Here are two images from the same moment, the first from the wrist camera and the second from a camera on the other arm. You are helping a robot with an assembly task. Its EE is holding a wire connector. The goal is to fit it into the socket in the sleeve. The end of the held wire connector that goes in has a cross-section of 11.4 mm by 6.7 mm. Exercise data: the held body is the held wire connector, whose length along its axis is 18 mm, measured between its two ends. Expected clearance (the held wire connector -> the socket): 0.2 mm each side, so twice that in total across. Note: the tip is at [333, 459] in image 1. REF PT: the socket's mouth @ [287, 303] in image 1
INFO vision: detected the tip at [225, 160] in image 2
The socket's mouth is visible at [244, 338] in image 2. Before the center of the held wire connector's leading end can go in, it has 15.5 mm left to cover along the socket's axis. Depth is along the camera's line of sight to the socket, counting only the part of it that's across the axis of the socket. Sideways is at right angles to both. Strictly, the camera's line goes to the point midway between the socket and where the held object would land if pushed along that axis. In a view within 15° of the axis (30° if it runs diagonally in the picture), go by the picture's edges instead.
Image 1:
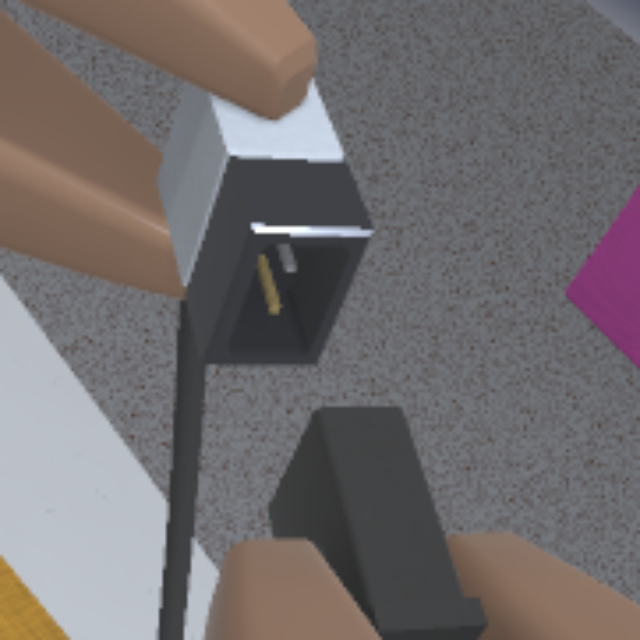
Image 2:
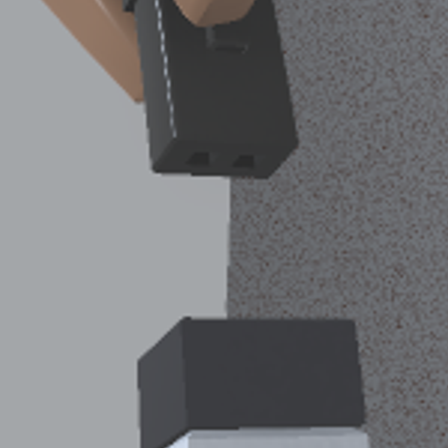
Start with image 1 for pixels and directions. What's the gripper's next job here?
It's lined up and straight, so guide it straight in.
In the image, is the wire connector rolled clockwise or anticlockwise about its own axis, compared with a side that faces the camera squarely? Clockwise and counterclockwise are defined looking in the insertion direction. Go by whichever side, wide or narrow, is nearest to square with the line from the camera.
Clockwise
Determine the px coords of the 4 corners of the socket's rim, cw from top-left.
[264, 243], [353, 246], [307, 357], [223, 356]
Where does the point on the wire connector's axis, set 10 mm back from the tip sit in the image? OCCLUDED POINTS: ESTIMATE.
[365, 576]
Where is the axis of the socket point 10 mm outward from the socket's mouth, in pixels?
[316, 400]
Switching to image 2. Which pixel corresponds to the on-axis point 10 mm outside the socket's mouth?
[232, 220]
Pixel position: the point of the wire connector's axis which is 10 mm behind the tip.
[211, 56]
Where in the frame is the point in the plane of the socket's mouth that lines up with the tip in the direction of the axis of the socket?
[244, 338]
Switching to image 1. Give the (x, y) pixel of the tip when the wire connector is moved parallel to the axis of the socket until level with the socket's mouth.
[287, 303]
